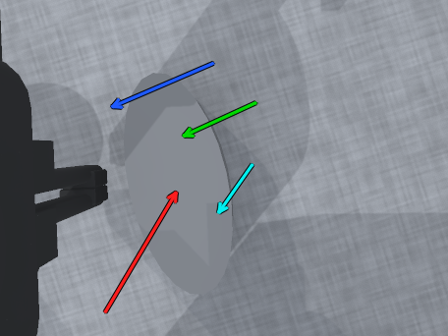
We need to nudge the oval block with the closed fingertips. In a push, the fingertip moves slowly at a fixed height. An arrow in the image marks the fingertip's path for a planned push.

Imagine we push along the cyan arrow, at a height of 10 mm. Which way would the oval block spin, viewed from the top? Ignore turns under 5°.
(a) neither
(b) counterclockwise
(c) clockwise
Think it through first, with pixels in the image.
The push goes from (252, 164) to (219, 212).
In the image, it goes mostly down.
The center of mass is at (182, 180).
The push's line passes right of the center of mass.
Pushing down, right of the center of mass, turns it clockwise.
Answer: c
